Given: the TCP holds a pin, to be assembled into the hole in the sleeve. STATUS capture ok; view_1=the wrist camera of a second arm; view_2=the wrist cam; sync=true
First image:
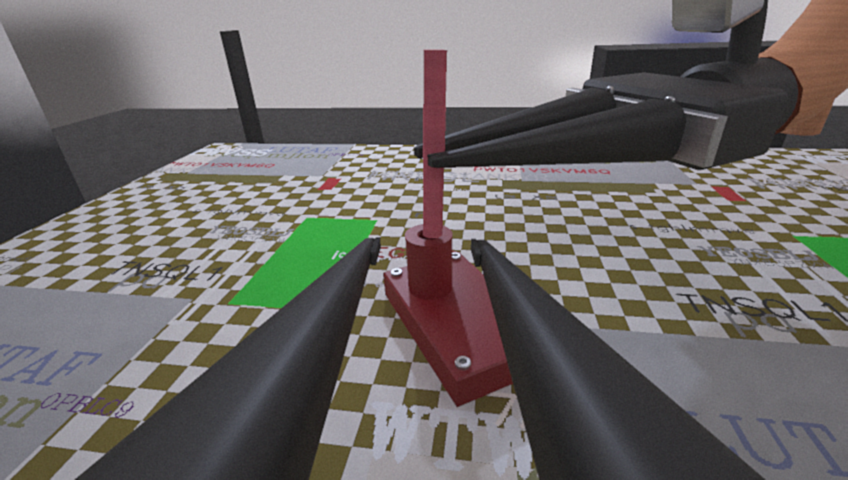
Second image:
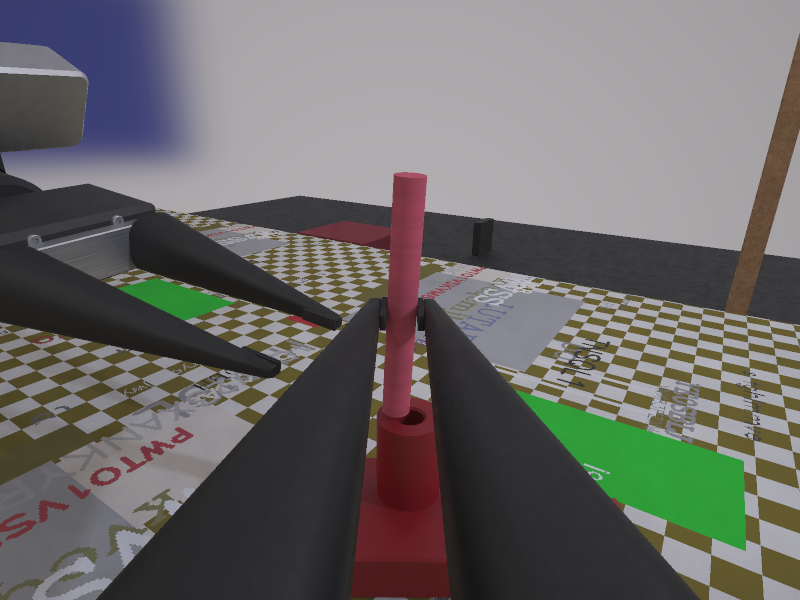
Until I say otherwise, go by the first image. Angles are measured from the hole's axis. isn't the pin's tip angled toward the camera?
yes
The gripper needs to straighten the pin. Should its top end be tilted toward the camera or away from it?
toward
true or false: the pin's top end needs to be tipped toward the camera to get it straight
true
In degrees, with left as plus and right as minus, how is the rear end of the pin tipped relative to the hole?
-2°
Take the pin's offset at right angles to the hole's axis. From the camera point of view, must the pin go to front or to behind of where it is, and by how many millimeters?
To behind, 4.2 mm
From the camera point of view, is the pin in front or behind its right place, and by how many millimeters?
In front, 4.2 mm
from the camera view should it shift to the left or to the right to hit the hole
to the left
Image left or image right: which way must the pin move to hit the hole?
Image left
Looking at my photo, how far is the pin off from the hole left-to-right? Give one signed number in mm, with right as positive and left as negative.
+1.8 mm
